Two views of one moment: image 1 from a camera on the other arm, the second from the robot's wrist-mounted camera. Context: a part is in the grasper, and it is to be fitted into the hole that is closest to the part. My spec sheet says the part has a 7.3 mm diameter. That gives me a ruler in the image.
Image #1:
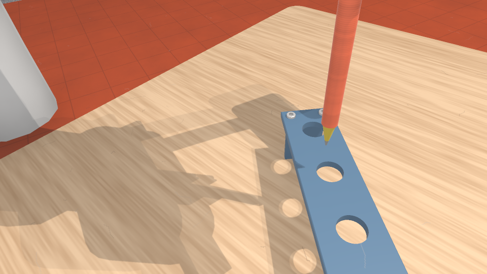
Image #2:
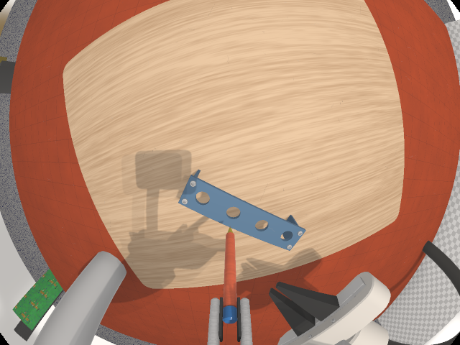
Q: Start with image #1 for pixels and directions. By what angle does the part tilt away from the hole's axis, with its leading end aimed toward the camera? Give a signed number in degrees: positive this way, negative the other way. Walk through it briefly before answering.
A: If it were straight, the part would be seen about 46° from end-on
It's seen about 45° from end-on
Its tail end leans 46 - 45 = 1° toward the camera, so its leading end points away from the camera
=> -1
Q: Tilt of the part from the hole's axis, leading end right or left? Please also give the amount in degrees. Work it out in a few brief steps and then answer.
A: Leading end at [325, 144]
50 mm back along its center line: [342, 48]
If it were straight, that would be at [344, 47]
The difference has a component of 2.2 px left
At about 2.84 px/mm, that's 2.2 / 2.84 = 0.8 mm
Its tail end leans asin(0.8 / 50) = 1° that way, so its leading end points right
=> right, 1°
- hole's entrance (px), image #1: [330, 171]
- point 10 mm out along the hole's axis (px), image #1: [332, 158]
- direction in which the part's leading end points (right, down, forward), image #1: [0.07, 0.72, 0.69]
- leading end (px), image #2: [230, 226]
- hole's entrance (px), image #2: [233, 213]
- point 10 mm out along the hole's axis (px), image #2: [233, 218]
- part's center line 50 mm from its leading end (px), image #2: [230, 268]
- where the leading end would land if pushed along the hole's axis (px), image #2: [230, 216]
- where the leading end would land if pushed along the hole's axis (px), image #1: [321, 170]
